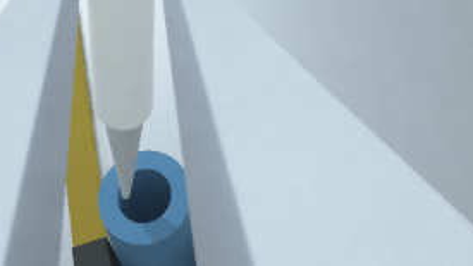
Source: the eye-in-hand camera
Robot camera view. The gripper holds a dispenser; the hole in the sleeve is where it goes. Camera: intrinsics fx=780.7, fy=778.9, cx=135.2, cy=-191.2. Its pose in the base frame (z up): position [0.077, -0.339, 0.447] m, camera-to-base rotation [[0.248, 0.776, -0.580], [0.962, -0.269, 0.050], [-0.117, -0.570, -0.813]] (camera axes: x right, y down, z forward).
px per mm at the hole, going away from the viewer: 4.0
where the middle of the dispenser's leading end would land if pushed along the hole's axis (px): (127, 198)
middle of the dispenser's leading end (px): (125, 194)
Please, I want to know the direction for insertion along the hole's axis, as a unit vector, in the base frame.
[0.32, -0.02, -0.95]
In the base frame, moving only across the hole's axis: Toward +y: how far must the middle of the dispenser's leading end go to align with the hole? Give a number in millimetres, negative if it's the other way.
+4.2
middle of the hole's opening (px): (144, 195)
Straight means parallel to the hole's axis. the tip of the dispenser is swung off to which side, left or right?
left
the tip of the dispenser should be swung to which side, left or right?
right
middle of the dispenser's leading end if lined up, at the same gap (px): (143, 191)
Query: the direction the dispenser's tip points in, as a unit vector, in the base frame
[0.29, -0.18, -0.94]
